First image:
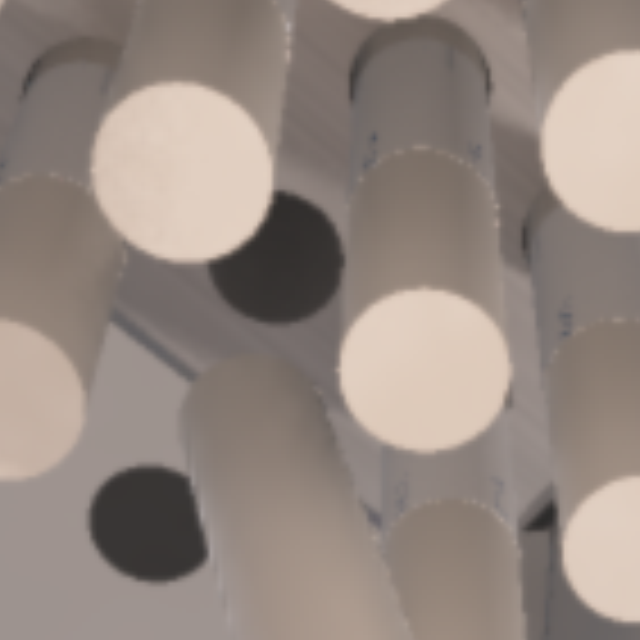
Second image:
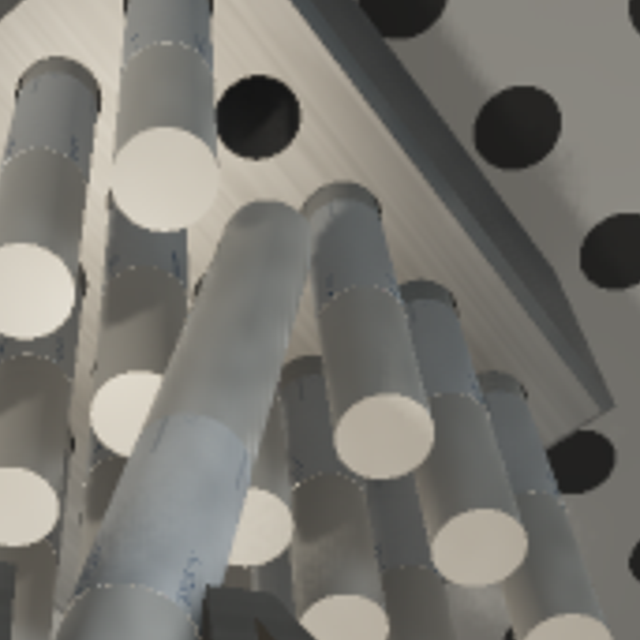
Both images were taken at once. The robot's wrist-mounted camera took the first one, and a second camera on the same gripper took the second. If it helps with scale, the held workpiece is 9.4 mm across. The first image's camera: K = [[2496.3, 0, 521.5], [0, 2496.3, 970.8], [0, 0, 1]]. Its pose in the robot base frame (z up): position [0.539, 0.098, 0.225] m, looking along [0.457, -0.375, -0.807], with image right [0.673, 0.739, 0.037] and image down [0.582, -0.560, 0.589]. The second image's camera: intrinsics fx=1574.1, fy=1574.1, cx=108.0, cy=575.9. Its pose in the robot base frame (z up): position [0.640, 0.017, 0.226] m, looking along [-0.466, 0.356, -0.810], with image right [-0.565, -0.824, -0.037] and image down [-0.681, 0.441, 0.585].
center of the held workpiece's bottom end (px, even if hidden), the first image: (250, 418)
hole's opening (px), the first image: (275, 258)
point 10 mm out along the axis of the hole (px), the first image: (269, 309)
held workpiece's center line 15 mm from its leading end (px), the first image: (283, 520)
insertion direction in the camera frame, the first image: [-0.04, -0.59, 0.81]
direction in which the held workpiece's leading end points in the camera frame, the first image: [-0.22, -0.58, 0.79]
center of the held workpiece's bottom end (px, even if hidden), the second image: (269, 240)
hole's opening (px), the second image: (257, 118)
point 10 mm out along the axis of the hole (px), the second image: (261, 149)
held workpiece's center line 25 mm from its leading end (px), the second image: (232, 346)
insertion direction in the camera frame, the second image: [0.04, -0.58, 0.81]
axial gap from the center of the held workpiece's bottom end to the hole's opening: 0.0319 m
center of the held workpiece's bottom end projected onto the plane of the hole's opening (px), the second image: (257, 129)
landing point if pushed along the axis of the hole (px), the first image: (272, 241)

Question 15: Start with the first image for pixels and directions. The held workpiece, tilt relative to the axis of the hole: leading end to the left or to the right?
left

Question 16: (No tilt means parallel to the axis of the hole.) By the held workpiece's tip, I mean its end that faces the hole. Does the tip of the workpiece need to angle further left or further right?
Further right

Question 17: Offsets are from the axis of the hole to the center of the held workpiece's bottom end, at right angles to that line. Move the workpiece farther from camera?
Yes

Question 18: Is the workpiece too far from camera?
No

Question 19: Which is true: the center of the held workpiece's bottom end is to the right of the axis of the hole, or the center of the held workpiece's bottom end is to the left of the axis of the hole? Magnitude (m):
0.0004 m left

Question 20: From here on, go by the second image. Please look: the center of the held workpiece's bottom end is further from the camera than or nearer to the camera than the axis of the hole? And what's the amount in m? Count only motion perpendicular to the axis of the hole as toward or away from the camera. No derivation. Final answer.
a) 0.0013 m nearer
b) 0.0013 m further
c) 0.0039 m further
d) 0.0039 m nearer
b
